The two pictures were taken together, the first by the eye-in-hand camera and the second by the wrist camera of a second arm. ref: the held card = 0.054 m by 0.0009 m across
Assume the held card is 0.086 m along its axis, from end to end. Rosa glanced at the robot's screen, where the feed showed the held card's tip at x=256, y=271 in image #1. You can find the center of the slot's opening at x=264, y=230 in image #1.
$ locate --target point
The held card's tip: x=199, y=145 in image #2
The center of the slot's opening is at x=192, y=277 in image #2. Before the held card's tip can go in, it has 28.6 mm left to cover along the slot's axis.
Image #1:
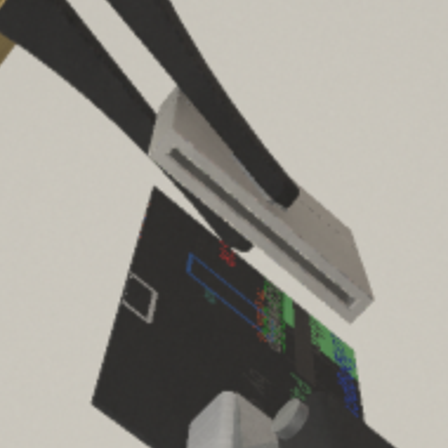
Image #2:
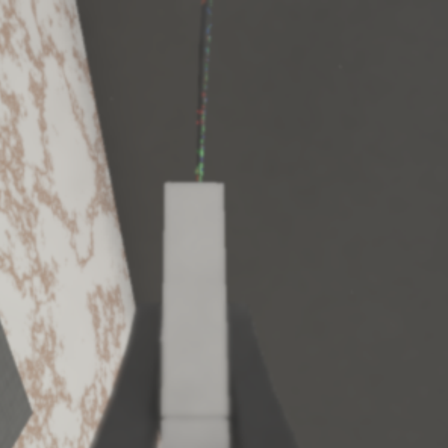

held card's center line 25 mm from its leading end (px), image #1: x=255, y=324
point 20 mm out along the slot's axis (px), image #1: x=268, y=260
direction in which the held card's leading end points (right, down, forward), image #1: [0.03, -0.48, 0.88]
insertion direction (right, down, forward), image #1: [0.00, -0.44, 0.90]
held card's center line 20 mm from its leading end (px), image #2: x=204, y=67
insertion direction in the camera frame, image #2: [0.02, 0.94, -0.34]
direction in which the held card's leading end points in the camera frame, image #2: [-0.04, 0.94, -0.34]
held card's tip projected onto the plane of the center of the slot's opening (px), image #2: x=199, y=272
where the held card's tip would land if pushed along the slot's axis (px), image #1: x=252, y=228
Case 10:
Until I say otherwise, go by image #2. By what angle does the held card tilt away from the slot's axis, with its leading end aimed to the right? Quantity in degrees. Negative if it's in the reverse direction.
-3
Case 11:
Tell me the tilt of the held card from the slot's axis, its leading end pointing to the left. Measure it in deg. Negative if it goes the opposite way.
3
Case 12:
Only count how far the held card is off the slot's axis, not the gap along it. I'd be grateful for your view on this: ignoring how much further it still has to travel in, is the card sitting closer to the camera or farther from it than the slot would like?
closer
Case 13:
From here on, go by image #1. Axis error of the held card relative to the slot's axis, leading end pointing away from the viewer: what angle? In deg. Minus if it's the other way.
-2
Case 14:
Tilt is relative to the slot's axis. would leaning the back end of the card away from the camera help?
no
